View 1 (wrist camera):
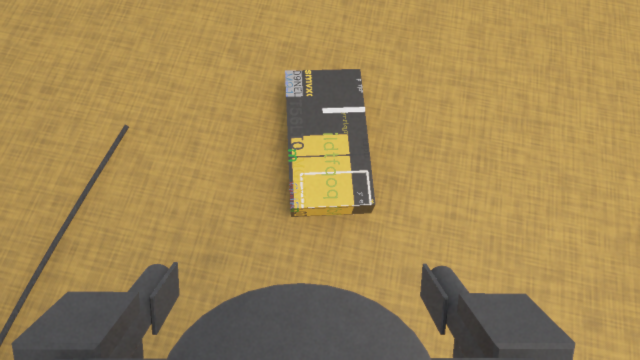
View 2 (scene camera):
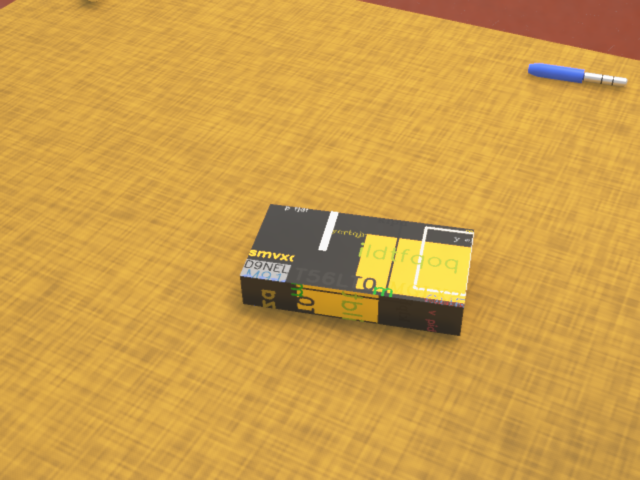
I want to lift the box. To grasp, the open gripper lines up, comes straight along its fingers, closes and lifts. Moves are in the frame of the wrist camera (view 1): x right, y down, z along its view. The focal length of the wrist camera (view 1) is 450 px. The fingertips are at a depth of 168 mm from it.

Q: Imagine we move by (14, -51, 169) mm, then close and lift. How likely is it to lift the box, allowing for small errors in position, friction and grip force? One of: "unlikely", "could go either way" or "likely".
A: likely
